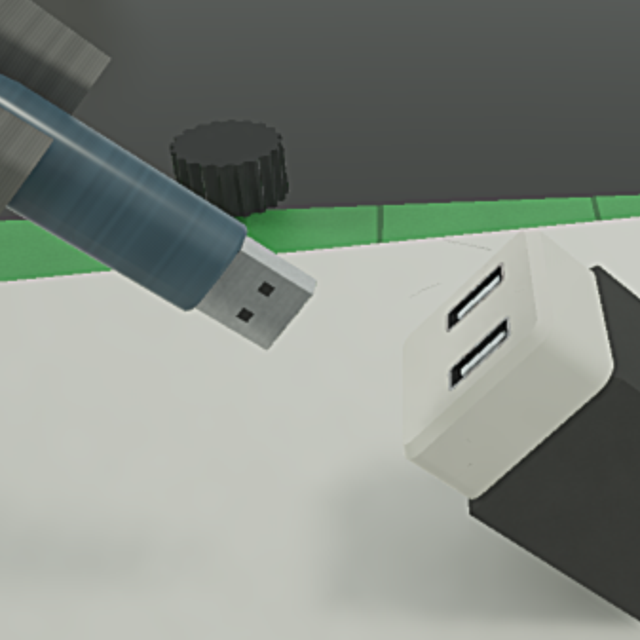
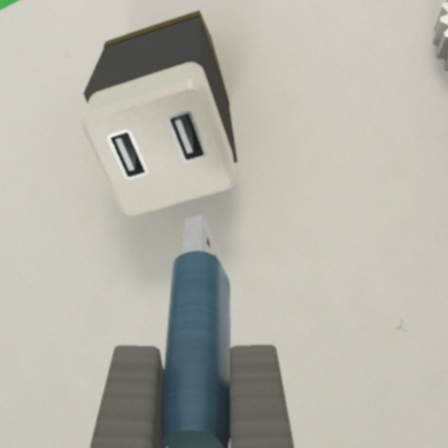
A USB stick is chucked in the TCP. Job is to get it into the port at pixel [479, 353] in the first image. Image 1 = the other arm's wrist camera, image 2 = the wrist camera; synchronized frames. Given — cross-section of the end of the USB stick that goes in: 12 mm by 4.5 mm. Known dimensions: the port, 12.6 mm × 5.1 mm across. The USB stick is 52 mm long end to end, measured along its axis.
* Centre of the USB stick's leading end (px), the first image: x=292, y=315
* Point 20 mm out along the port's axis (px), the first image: x=374, y=279
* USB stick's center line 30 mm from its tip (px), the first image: x=99, y=198
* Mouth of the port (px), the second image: x=187, y=137
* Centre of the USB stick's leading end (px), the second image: x=203, y=235
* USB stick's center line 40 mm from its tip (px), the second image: x=197, y=388
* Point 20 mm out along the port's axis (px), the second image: x=186, y=178
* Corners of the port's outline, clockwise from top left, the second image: x=169, y=118, x=188, y=112, x=204, y=155, x=185, y=160
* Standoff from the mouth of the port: 24.5 mm
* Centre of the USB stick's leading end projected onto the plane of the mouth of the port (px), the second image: x=201, y=178
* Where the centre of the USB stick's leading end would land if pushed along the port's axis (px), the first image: x=422, y=403
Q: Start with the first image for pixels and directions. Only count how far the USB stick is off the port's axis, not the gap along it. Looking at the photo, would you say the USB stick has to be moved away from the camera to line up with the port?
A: No
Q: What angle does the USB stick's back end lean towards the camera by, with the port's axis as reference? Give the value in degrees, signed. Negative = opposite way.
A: -6
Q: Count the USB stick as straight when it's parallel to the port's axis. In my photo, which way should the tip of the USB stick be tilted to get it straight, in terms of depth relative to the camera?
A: Away from the camera
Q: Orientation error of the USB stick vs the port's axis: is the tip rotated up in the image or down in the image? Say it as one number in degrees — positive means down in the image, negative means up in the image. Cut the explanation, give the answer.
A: -3
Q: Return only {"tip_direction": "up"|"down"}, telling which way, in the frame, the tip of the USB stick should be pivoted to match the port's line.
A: {"tip_direction": "down"}
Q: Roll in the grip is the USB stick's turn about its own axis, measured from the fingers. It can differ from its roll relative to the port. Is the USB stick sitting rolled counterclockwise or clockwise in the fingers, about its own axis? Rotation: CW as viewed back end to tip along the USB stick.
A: Counterclockwise
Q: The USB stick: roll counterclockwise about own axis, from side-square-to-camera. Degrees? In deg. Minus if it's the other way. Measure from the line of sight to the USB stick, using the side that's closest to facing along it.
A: -28
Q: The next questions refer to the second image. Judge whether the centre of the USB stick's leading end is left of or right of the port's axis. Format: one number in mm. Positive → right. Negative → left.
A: +3.4
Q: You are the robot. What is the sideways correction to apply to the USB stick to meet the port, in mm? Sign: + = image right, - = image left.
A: -3.4 mm
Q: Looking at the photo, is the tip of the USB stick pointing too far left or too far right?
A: It's pointing too far right.
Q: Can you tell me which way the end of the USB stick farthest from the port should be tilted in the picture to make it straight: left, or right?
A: Right
